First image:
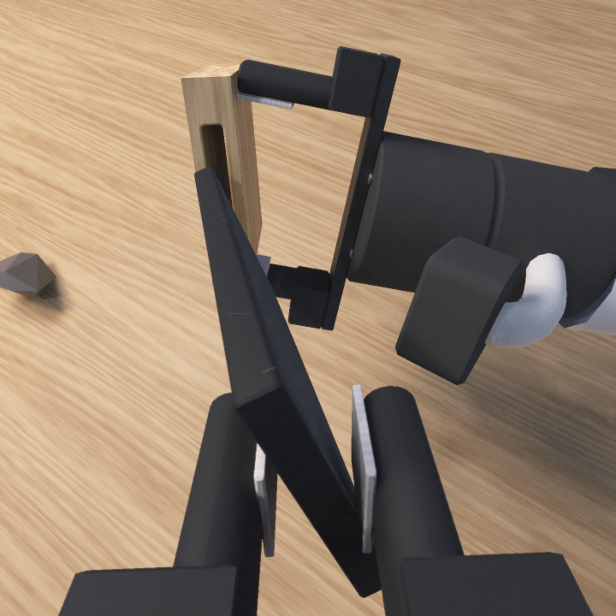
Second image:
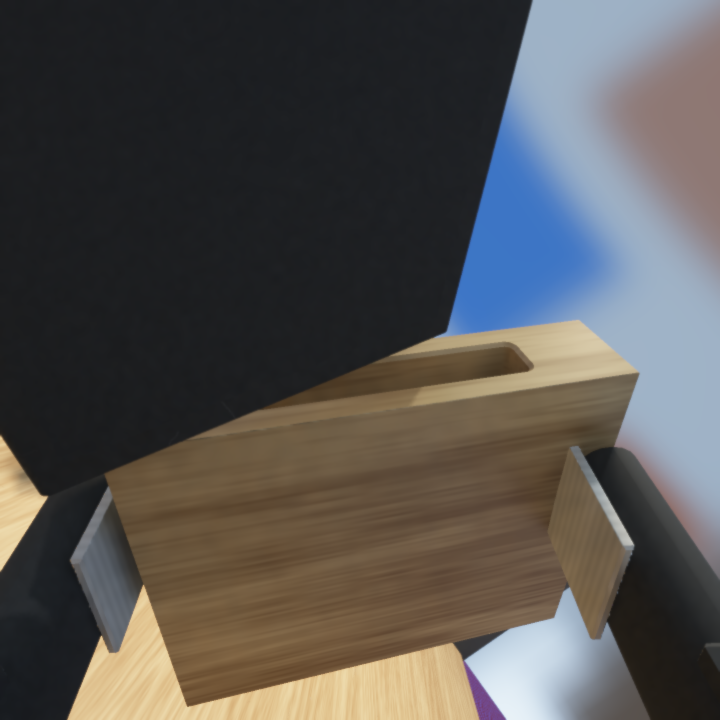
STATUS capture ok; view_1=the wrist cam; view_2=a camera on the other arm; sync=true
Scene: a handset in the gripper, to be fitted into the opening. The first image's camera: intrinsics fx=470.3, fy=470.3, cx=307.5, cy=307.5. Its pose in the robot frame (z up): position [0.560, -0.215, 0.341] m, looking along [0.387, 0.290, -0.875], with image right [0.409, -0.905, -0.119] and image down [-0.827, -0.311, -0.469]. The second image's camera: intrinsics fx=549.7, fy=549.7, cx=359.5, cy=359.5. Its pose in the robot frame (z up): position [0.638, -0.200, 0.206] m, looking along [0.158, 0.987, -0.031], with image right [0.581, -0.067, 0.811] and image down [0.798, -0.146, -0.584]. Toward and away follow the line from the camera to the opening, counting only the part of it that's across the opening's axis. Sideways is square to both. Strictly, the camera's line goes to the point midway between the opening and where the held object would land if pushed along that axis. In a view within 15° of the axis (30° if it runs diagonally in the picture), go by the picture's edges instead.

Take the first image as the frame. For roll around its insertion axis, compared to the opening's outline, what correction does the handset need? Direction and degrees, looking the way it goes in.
Clockwise 19.2°
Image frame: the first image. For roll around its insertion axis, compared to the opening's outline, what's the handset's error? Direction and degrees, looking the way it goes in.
Counterclockwise 19.2°
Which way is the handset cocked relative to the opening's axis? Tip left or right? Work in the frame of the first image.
Left
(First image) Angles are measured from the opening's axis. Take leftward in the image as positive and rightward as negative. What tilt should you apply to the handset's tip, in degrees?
-11.5°
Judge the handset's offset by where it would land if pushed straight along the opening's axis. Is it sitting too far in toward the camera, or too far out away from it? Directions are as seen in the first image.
Too far out away from it
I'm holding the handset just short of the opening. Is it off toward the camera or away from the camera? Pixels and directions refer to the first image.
It's off away from the camera.
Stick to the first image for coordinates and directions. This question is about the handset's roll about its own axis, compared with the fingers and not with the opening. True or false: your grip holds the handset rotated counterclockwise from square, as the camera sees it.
True
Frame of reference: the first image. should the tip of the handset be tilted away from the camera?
no
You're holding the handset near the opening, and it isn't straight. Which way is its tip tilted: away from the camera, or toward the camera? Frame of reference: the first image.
away
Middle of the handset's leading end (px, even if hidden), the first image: (236, 236)
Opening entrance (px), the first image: (221, 204)
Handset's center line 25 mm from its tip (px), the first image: (244, 261)
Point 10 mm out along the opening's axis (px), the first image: (218, 213)
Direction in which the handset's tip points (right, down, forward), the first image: [-0.25, -0.48, 0.84]
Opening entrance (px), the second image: (345, 379)
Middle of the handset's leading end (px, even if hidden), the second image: (267, 385)
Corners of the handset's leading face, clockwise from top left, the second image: (34, 455), (421, 308), (445, 332), (45, 496)
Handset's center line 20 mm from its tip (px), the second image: (259, 269)
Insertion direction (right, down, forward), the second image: [0.00, 0.83, 0.56]
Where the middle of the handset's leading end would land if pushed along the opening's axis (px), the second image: (270, 410)
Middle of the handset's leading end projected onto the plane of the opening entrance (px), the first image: (237, 232)
